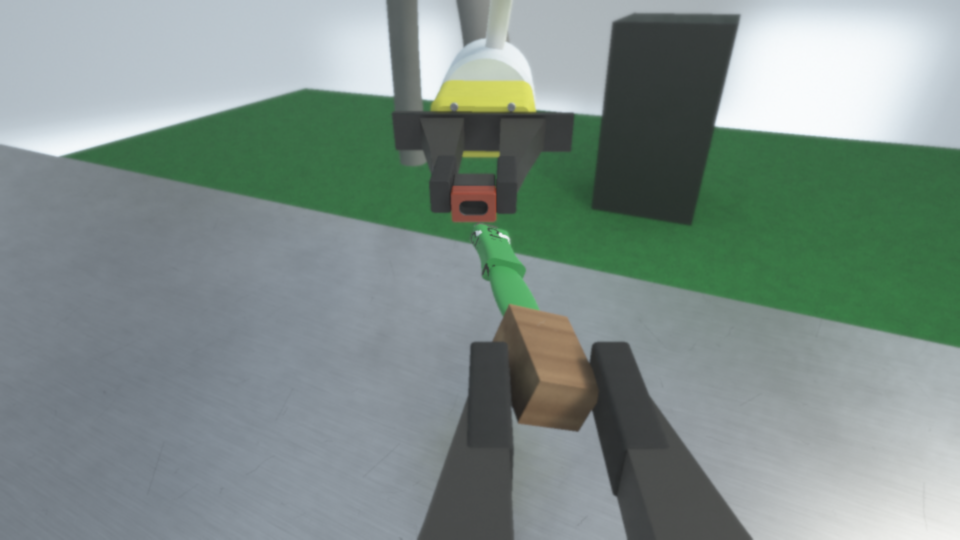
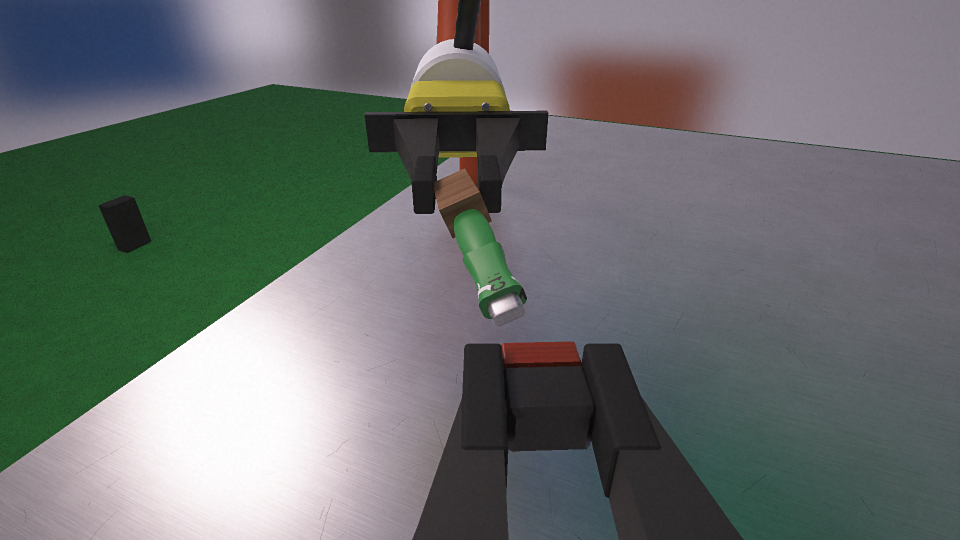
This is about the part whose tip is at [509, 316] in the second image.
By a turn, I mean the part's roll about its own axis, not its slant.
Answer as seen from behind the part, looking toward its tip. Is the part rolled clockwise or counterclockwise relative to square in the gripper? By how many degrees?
Clockwise, 21°

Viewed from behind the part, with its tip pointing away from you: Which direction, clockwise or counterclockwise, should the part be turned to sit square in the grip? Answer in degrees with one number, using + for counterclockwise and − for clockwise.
+21

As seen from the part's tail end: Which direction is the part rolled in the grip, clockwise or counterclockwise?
Clockwise
